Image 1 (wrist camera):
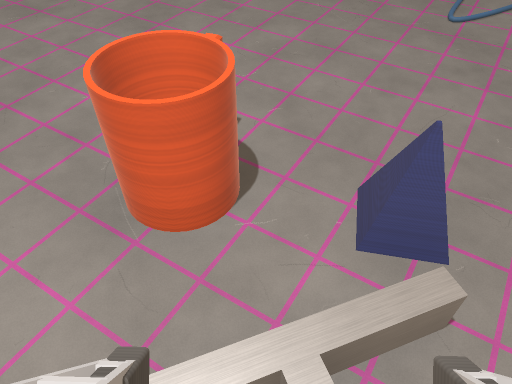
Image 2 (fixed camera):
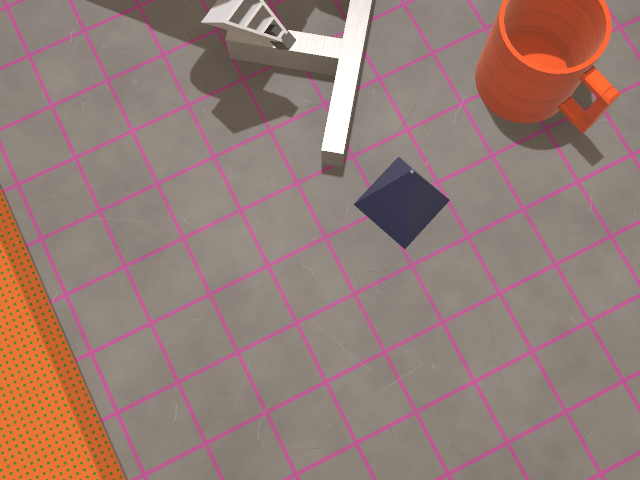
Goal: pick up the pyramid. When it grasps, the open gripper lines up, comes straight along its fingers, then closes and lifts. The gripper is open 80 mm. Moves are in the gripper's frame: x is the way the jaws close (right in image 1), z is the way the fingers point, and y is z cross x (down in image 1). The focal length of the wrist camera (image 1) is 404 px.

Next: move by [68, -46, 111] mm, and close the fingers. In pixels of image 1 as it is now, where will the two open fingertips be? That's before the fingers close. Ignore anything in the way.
[328, 203] and [474, 207]

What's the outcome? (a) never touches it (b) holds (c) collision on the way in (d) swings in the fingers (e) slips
e
